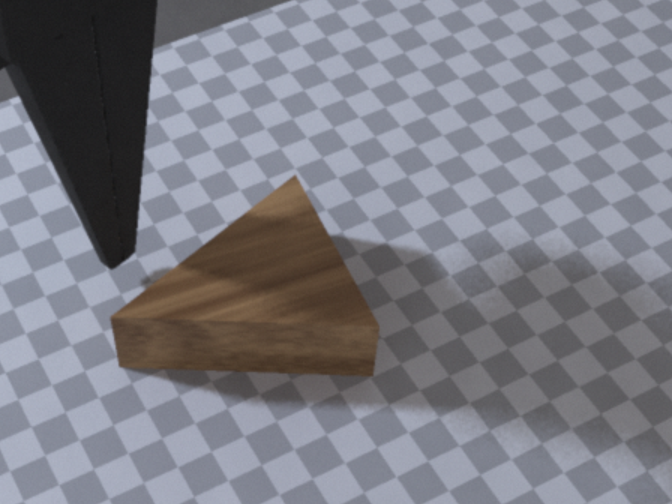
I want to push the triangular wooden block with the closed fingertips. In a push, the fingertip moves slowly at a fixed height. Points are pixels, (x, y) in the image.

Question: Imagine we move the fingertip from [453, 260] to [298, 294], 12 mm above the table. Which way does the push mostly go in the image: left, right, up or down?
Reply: left

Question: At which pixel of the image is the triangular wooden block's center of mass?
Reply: [262, 295]

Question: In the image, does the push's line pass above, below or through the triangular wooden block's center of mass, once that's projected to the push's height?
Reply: Through it

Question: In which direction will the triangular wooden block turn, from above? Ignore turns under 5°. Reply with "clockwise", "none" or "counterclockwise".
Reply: none
